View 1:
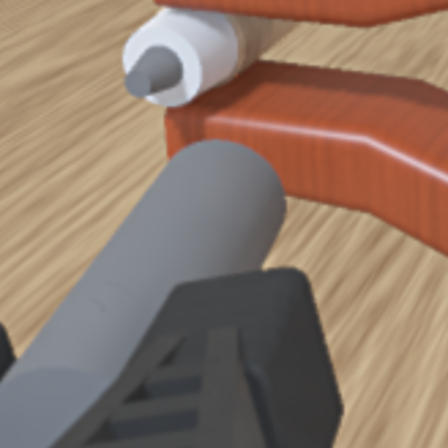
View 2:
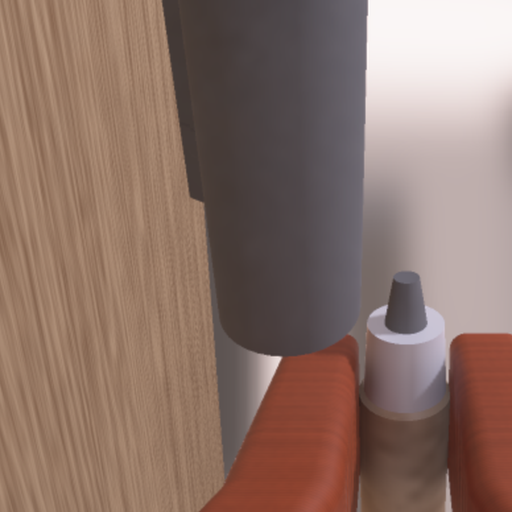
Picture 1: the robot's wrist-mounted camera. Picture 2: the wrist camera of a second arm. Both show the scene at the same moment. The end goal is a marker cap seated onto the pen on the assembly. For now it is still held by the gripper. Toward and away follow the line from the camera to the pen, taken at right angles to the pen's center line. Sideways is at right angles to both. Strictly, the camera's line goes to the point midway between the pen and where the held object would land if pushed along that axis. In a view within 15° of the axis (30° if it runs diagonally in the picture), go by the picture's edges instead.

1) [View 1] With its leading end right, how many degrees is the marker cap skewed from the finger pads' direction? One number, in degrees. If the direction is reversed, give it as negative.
0

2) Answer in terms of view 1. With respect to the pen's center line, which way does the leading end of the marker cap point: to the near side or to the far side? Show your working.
If it were straight, the marker cap would be seen about 34° from end-on
It's seen about 25° from end-on
Its tail end leans 34 - 25 = 9° to the near side, so its leading end points to the far side
Answer: Far side
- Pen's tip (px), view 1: (137, 84)
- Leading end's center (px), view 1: (222, 200)
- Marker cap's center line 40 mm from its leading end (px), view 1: (106, 385)
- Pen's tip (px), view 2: (406, 277)
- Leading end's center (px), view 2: (290, 308)
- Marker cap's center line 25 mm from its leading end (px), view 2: (277, 48)
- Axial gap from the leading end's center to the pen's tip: 1.3 mm
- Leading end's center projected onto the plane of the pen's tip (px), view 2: (291, 320)
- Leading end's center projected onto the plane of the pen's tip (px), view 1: (228, 195)

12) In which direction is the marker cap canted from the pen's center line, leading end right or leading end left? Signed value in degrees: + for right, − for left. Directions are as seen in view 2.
-2
